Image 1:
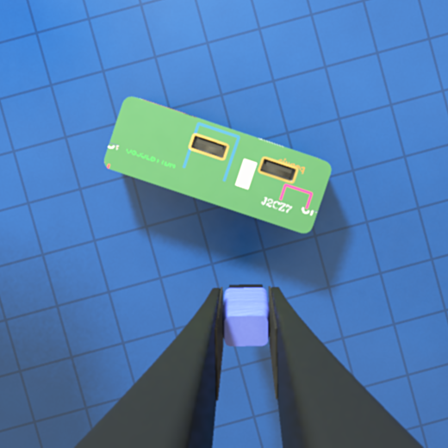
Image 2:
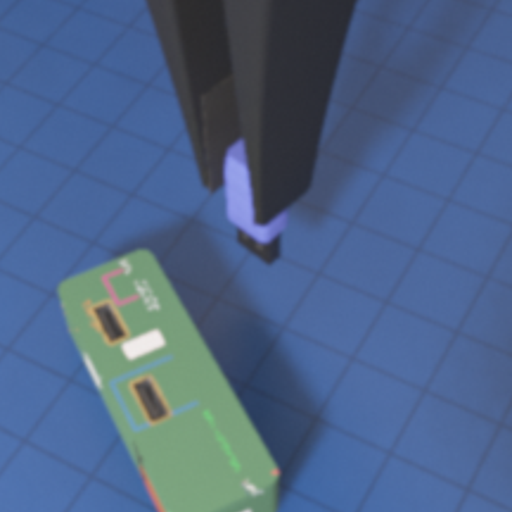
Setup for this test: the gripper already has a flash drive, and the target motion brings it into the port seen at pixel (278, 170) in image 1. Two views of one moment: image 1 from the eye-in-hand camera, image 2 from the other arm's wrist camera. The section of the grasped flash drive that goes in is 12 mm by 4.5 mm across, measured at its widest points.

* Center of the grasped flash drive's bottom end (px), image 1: (245, 290)
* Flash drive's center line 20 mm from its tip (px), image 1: (246, 310)
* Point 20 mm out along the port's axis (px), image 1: (282, 175)
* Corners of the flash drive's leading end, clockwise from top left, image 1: (229, 284), (262, 283), (262, 296), (229, 296)
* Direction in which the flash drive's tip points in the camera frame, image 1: [-0.01, -0.02, 1.00]
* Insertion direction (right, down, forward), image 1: [-0.01, -0.02, 1.00]
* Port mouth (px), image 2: (109, 322)
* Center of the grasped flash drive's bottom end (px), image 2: (258, 249)
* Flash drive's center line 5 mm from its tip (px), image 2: (258, 237)
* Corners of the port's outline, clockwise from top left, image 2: (92, 308), (109, 301), (127, 336), (110, 343)
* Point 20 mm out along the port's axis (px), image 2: (98, 274)
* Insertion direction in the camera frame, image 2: [0.05, 0.56, 0.83]
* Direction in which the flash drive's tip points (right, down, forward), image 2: [0.05, 0.56, 0.83]
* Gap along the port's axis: 0 mm
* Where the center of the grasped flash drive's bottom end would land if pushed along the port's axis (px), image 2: (258, 250)
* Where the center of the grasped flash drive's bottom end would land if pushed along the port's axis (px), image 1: (245, 290)
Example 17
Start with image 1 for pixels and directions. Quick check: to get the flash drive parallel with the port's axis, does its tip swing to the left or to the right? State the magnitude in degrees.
0 degrees
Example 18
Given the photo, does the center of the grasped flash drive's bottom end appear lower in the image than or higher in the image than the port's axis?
Lower
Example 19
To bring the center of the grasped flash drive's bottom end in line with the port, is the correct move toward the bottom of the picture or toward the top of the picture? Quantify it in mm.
43 mm up
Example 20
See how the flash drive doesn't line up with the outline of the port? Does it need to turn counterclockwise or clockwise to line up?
clockwise
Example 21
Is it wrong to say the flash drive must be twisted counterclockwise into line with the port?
Yes
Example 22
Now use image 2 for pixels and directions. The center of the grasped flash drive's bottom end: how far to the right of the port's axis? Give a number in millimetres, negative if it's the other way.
41
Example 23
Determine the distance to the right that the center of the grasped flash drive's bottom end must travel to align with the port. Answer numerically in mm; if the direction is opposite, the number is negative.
-41
